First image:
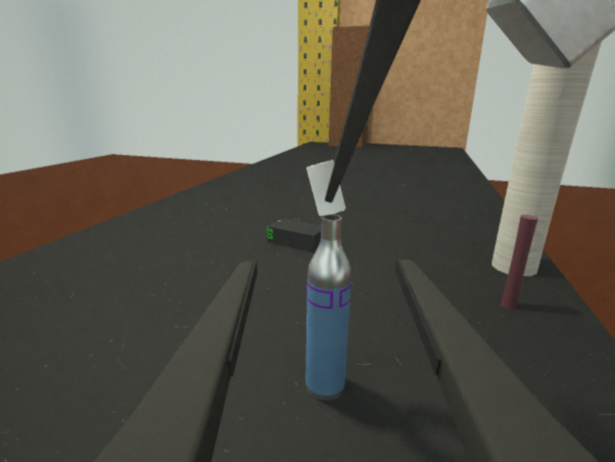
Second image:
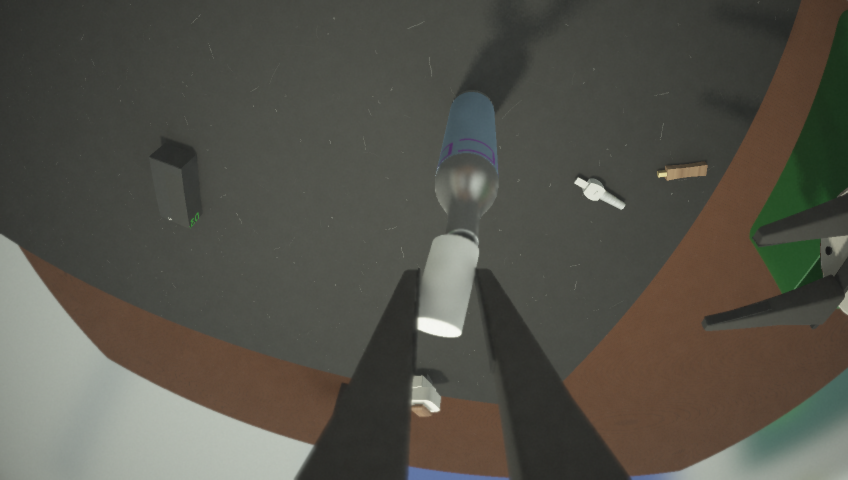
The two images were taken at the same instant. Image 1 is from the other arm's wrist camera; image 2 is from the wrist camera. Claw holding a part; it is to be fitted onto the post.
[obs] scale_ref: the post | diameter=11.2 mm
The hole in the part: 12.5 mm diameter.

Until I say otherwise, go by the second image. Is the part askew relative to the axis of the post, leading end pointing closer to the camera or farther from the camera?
closer
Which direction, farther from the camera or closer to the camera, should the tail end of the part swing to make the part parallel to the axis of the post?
closer
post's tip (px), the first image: (331, 217)
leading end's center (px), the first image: (332, 212)
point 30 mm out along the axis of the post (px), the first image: (333, 163)
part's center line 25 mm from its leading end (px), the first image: (321, 168)
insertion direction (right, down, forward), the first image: [-0.01, 0.94, 0.34]
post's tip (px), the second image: (461, 243)
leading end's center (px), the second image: (455, 247)
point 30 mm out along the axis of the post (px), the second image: (453, 318)
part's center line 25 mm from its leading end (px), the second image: (437, 320)
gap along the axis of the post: 2.5 mm
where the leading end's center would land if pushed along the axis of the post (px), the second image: (456, 242)
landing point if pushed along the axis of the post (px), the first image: (332, 216)
